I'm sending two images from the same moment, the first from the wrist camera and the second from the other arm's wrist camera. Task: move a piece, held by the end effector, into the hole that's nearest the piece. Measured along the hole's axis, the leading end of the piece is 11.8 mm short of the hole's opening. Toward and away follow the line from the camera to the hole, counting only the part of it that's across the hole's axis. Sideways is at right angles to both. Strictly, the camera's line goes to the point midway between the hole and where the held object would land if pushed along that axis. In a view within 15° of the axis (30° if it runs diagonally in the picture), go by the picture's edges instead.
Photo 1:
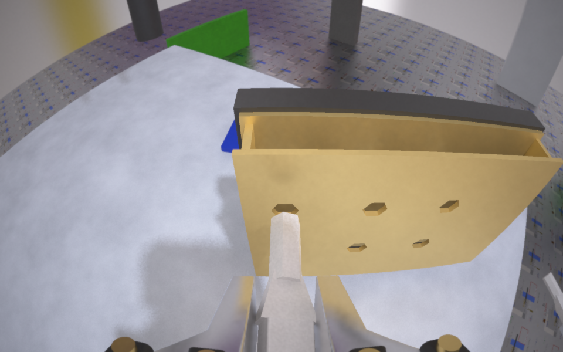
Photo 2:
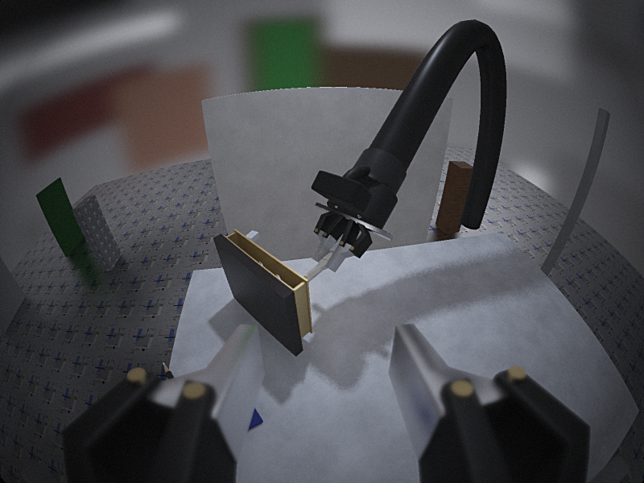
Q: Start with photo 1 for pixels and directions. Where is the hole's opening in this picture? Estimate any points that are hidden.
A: [285, 210]
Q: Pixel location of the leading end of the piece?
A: [285, 220]
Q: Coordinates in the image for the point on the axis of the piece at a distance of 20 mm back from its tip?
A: [285, 276]
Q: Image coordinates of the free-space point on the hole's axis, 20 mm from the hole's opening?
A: [285, 258]
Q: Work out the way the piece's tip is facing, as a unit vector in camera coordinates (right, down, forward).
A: [0.01, -0.70, 0.71]
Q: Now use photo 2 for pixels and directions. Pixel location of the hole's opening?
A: [299, 291]
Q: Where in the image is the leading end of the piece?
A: [306, 279]
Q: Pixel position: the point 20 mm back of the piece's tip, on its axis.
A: [318, 269]
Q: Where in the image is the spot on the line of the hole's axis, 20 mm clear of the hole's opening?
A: [311, 282]
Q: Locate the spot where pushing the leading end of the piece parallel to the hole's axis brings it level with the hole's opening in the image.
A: [298, 284]
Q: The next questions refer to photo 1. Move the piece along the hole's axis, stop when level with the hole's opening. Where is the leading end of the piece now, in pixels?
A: [285, 192]
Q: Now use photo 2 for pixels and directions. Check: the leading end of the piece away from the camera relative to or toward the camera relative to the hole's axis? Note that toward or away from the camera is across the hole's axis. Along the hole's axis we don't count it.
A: toward
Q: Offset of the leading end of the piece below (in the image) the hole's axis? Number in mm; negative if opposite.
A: -7
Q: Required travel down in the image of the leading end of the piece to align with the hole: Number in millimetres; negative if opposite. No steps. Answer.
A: 7
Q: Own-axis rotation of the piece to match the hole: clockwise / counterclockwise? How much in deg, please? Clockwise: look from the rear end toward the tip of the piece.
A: 19° counterclockwise
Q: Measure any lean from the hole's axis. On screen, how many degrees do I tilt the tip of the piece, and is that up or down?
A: 2°, up
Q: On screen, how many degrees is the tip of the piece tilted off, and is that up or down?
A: 2°, down
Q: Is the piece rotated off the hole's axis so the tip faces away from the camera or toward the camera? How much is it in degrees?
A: 4° away
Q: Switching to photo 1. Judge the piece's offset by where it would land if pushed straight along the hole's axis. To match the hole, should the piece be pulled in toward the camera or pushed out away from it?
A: Pushed out
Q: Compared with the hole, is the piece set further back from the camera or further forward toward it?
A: Further forward
